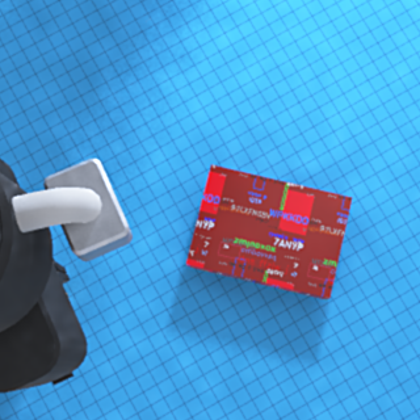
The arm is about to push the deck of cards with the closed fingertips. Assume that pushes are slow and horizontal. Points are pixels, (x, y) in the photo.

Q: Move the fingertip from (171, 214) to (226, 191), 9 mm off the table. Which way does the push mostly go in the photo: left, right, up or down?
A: right

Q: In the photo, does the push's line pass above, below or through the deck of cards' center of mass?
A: Above it

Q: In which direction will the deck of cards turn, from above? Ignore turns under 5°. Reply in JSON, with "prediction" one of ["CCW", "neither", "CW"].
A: {"prediction": "CW"}
